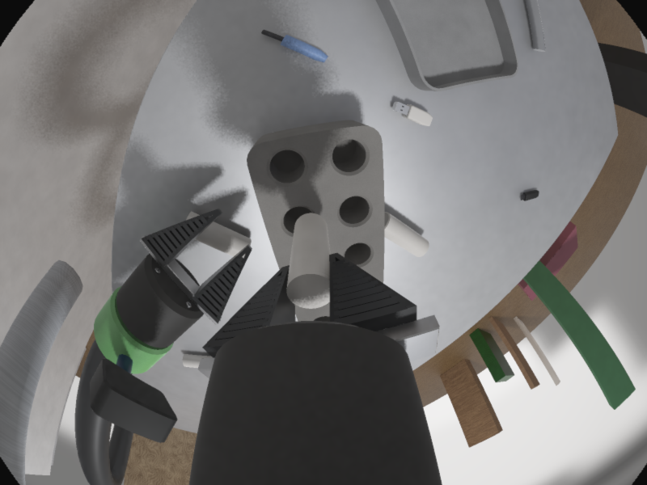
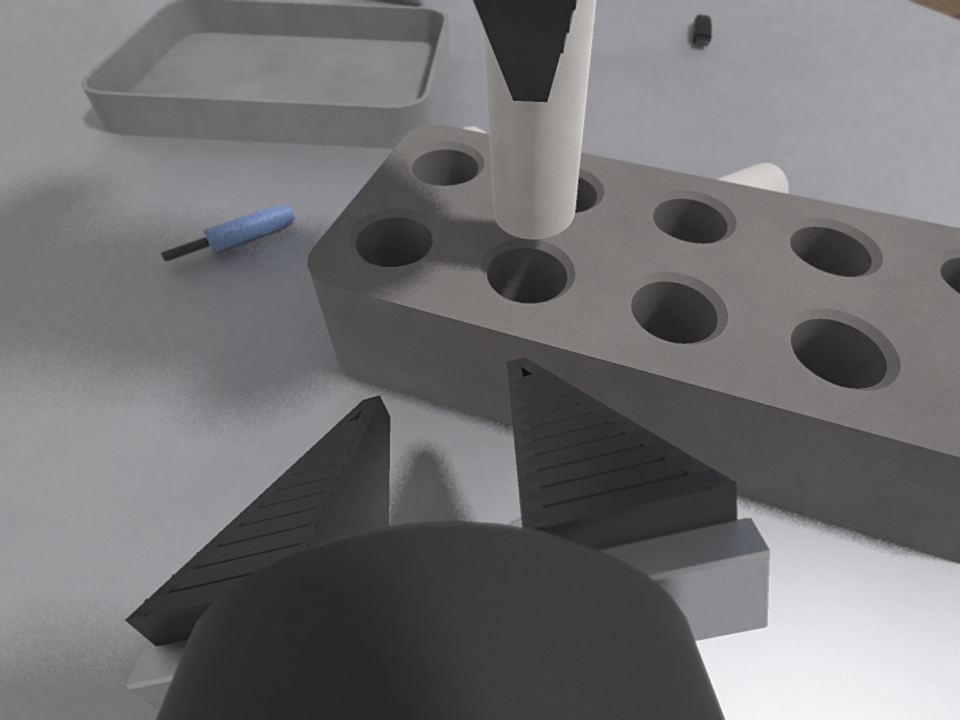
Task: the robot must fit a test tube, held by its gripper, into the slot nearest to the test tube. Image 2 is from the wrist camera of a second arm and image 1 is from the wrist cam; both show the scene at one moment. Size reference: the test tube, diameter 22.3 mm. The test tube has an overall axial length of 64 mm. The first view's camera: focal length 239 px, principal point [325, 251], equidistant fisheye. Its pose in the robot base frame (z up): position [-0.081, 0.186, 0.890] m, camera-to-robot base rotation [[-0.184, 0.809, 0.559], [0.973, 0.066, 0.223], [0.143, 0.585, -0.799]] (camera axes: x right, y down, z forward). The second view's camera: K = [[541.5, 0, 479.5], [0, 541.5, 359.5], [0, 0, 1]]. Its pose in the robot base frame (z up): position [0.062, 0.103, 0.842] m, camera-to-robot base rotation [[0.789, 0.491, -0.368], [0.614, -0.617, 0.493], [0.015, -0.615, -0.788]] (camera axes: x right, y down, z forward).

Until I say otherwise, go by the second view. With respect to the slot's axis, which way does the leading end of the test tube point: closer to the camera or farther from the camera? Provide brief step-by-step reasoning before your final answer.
Leading end at [534, 213]
30 mm back along its center line: [536, 112]
If it were straight, that would be at [546, 107]
The difference has a component of 4.9 px closer to the camera
At about 2.15 px/mm, that's 4.9 / 2.15 = 2.3 mm
Its back end leans asin(2.3 / 30) = 4° that way, so its leading end points farther from the camera
=> farther
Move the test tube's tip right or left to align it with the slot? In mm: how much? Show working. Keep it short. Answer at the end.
Leading end at [534, 213], slot at [527, 269]
Gap along the axis ≈ 13.4 mm
Pushed straight in, it lands at [529, 251]
Its miss has a component of 0.2 px right
Scale that way ≈ 3.42 px/mm
Offset = 0.2 / 3.42 = 0.1 mm
=> 0.1 mm left
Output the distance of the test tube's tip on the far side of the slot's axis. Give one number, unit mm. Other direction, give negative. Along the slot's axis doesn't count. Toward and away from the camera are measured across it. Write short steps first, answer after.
The second view: leading end at [534, 213], slot at [527, 269]
The first view: leading end at [310, 227], slot at [299, 222]
Let g be the gap along the axis, d the offset away from the second view's camera, and s the offset to the right in the second view
s ≈ 0.1 mm
In the second view it looks 15.3 mm out along the axis: 0.74 g + 0.67 d = 15.3
In the first view it looks 7.7 mm across the axis (right is positive): 0.95 d + 0.31 s = 7.7
Solving: g = 13.4 mm, d = 8.1 mm
=> 8.1
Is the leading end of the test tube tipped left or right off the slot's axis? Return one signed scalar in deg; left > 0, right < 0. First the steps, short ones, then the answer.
Leading end at [534, 213]
30 mm back along its center line: [536, 112]
If it were straight, that would be at [546, 107]
The difference has a component of 9.3 px left
At about 4.3 px/mm, that's 9.3 / 4.3 = 2.2 mm
Its back end leans asin(2.2 / 30) = 4° that way, so its leading end points right
=> -4
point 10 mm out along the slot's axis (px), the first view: [299, 229]
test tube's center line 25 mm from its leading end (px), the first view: [310, 246]
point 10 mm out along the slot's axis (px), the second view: [530, 242]
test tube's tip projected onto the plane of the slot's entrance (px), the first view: [309, 218]
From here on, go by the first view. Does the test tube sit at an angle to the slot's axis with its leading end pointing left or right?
right
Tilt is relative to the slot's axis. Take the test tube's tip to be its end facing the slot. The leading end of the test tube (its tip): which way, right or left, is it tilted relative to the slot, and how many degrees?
Right, 5°
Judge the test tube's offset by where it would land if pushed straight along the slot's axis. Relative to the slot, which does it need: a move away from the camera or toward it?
away
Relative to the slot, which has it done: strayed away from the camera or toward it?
toward
